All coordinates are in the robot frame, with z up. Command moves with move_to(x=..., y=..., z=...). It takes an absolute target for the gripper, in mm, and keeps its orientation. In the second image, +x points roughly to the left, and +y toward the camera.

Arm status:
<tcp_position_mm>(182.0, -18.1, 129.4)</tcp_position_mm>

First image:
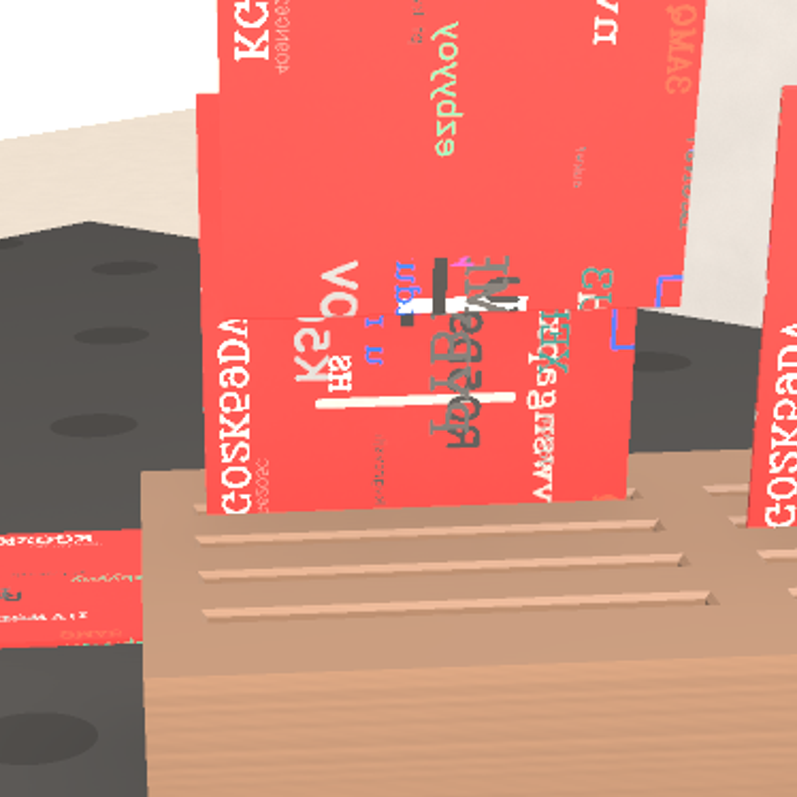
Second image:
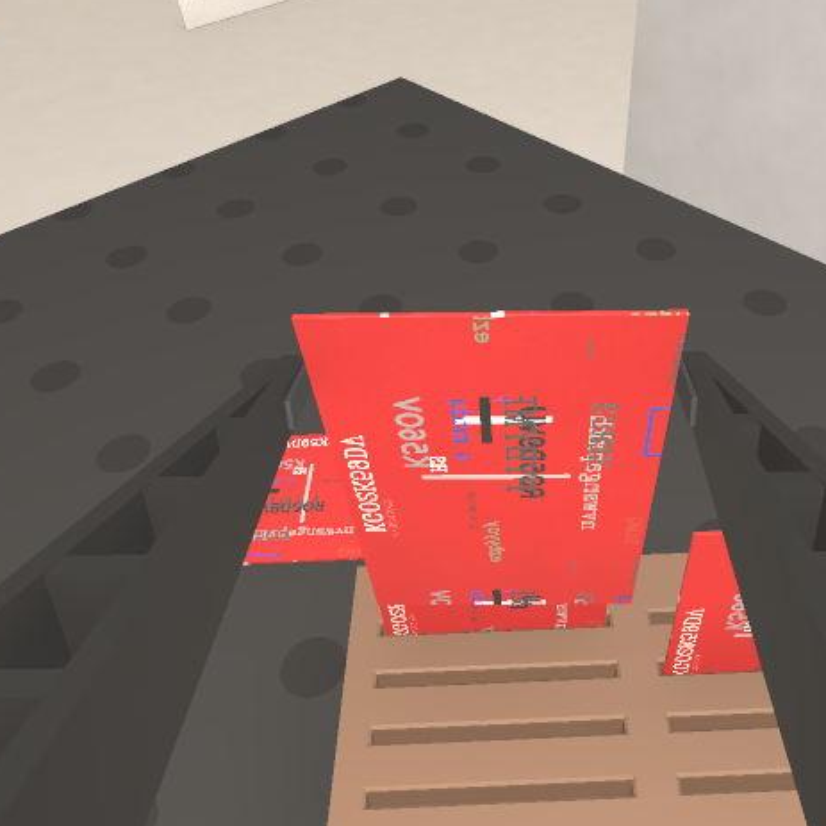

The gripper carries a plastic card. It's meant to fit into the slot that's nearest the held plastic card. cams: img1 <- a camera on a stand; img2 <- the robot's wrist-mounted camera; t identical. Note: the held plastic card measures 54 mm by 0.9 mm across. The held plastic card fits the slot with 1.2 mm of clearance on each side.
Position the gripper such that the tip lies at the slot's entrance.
move_to(x=184.4, y=-16.1, z=102.6)
